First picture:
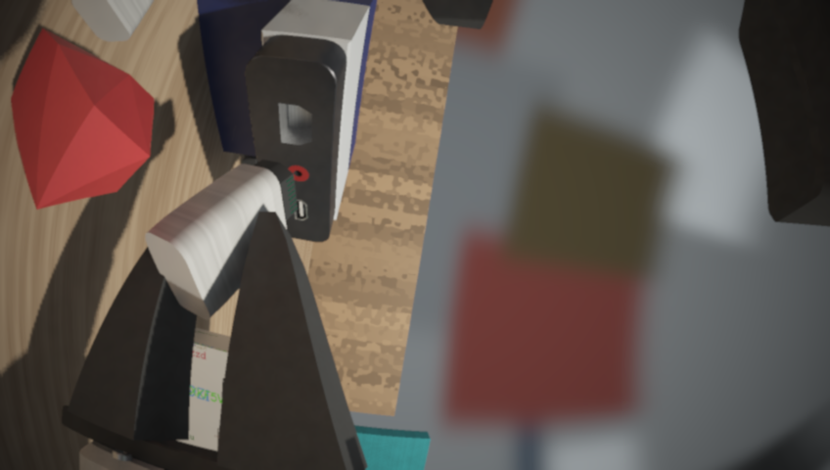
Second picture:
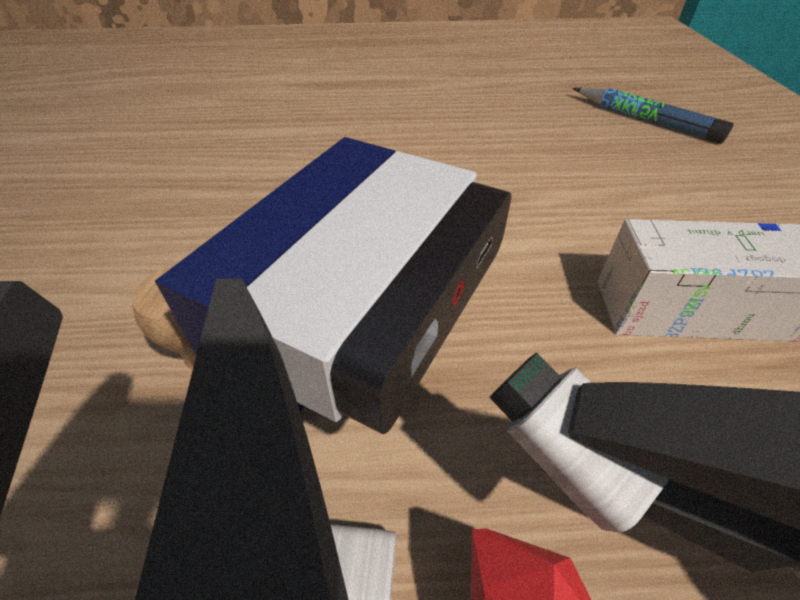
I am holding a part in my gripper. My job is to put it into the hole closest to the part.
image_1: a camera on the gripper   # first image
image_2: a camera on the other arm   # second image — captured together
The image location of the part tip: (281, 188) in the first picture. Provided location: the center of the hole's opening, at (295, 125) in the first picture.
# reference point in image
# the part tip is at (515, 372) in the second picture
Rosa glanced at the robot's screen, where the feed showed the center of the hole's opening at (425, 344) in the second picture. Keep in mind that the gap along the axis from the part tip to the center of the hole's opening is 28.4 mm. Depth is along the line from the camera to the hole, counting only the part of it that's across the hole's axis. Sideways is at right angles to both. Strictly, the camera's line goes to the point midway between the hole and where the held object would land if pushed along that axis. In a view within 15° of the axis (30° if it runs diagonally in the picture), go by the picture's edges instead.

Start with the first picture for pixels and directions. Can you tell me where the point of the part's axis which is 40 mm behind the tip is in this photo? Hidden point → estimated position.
(189, 266)

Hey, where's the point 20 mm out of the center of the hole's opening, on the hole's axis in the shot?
(278, 165)

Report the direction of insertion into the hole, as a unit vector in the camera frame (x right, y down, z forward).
[0.05, -0.82, 0.58]

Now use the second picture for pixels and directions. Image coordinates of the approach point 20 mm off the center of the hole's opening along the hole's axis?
(485, 369)

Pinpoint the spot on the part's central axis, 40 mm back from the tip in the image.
(623, 483)

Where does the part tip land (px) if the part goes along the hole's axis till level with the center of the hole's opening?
(426, 335)

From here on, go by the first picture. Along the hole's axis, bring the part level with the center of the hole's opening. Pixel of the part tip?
(305, 128)

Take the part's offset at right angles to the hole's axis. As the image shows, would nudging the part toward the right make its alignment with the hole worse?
Yes

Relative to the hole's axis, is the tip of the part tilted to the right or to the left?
right

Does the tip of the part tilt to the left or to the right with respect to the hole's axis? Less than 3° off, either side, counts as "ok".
right

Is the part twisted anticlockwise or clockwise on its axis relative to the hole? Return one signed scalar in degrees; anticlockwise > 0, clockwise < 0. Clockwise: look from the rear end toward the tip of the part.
+12

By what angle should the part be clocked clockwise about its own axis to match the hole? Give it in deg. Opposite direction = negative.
+12

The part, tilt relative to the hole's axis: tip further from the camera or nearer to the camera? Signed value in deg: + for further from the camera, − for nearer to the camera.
+9

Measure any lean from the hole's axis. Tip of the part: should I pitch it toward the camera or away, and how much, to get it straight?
Toward, 9°

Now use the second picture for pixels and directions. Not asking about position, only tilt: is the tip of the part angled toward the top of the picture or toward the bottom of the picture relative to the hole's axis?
up

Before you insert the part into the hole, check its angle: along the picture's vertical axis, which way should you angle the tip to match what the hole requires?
Down
